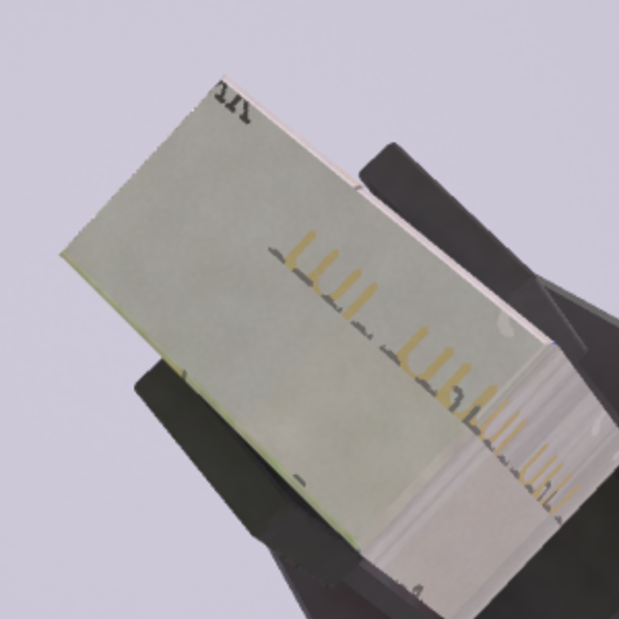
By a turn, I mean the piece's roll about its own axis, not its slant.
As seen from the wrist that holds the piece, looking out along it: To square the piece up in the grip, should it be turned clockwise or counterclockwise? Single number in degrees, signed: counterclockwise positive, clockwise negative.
4
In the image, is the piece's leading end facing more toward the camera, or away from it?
Toward
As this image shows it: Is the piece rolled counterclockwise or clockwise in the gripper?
Counterclockwise
